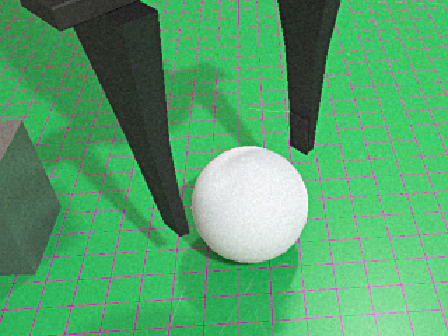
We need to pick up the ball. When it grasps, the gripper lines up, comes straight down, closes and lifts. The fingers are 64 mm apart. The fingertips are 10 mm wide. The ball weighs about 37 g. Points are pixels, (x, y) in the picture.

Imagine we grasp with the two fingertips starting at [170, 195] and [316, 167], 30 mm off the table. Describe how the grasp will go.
It's held firmly, and lifts cleanly.
